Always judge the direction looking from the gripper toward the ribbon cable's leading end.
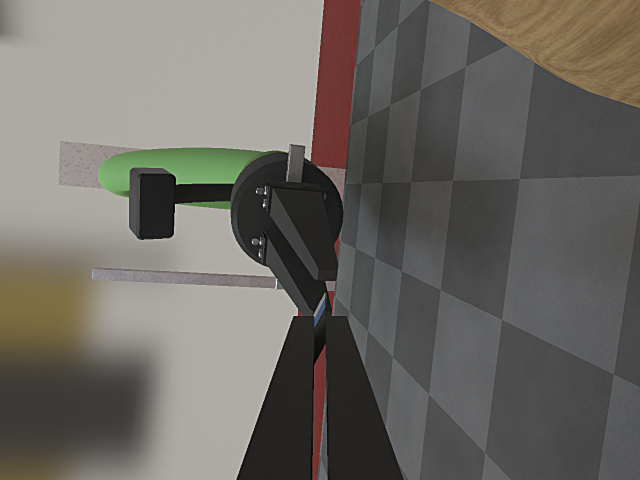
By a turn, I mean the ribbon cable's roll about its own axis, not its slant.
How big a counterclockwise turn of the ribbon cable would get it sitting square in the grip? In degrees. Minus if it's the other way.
23.9
